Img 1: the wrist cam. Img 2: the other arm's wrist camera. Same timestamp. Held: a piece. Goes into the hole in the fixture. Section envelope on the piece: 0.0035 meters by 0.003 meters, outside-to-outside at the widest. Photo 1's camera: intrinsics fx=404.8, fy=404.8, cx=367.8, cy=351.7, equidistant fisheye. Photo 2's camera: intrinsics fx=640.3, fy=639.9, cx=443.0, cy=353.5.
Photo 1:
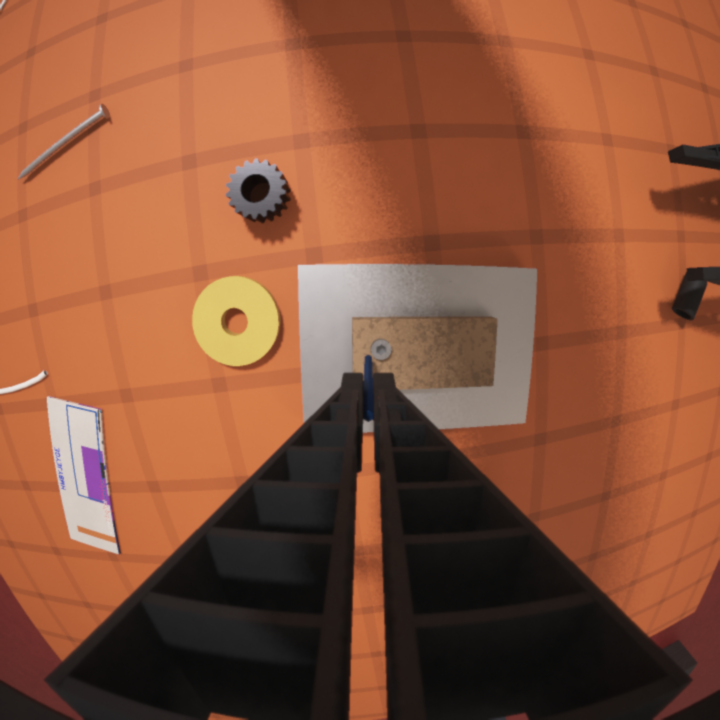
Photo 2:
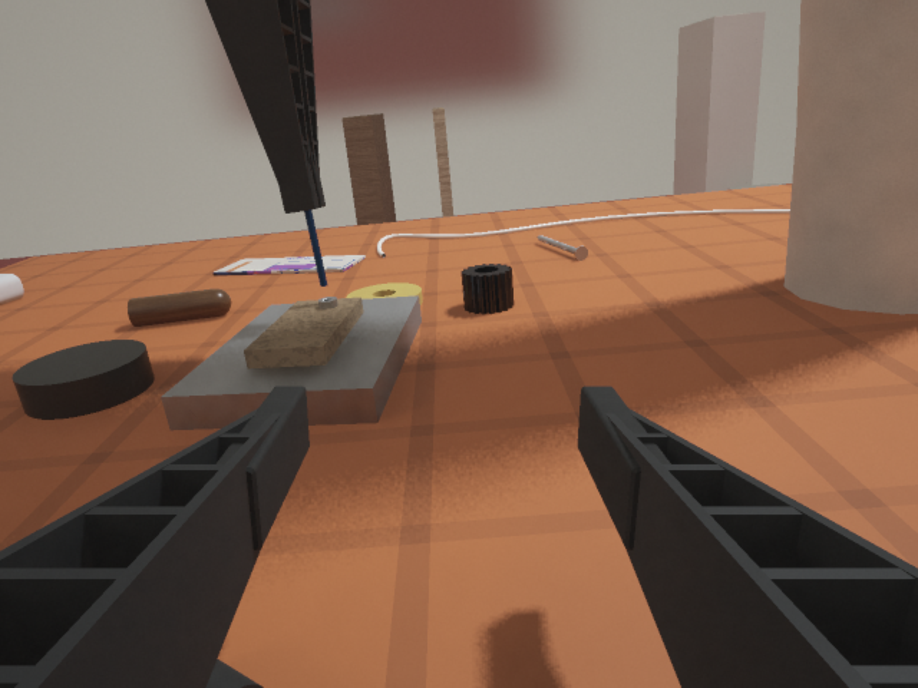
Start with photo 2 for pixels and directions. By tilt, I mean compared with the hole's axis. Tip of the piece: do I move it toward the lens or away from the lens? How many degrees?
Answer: Away from the lens, 5°
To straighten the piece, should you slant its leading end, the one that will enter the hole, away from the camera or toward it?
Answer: away
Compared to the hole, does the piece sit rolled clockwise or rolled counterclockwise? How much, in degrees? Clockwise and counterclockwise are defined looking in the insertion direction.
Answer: Hard to tell from this view: probably between 12 deg clockwise and 17 deg counterclockwise. A closer look or another angle would help.
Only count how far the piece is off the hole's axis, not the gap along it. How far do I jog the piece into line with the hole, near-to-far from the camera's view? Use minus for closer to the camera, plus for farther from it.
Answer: -6.2 mm
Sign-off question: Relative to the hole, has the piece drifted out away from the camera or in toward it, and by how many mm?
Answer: Out away from the camera, 6.2 mm
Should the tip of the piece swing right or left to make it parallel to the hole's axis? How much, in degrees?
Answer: 3 deg left
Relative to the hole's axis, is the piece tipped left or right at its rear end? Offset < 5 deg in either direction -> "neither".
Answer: neither
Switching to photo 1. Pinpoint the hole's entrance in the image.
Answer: (381, 349)
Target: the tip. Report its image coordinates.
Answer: (368, 358)
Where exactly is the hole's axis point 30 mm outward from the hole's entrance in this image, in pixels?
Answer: (390, 368)
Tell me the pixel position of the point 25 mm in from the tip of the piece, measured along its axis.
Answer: (368, 380)
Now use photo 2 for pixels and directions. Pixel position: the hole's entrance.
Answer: (327, 299)
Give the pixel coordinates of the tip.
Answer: (324, 286)
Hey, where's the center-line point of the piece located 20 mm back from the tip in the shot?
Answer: (314, 241)
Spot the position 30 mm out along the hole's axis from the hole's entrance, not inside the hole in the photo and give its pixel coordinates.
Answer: (316, 231)
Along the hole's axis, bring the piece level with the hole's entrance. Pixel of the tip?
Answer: (325, 296)
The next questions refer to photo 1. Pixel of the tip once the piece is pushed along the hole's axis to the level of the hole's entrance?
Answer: (367, 355)
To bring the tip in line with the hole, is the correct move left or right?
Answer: right
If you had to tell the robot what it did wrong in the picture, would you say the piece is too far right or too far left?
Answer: I'd say it's too far left.
